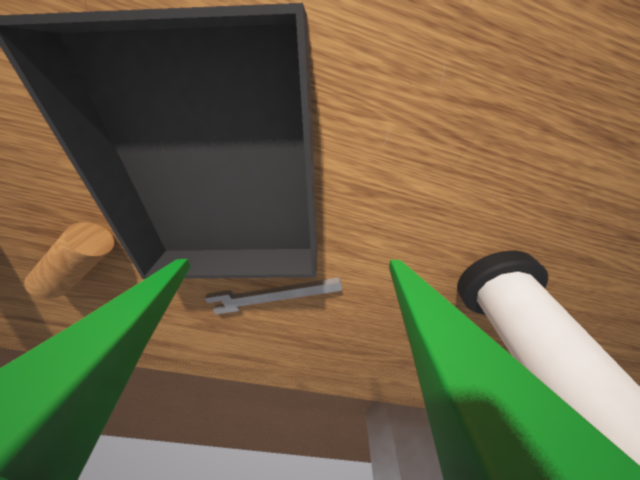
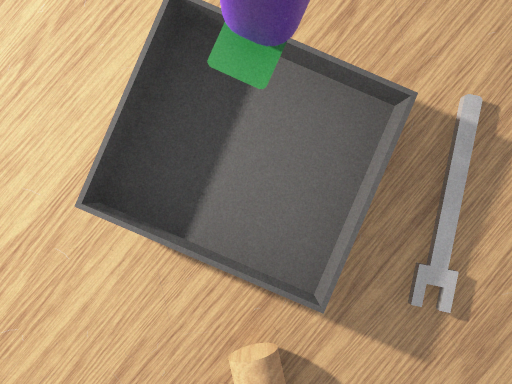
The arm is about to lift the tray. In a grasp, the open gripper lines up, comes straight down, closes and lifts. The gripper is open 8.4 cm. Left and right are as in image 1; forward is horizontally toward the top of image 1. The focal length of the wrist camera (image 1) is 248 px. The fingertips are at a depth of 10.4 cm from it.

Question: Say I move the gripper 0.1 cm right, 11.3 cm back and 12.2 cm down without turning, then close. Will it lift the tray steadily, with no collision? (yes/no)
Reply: no

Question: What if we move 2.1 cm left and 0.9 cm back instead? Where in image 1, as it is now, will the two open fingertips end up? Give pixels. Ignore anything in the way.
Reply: [148, 277] and [338, 278]
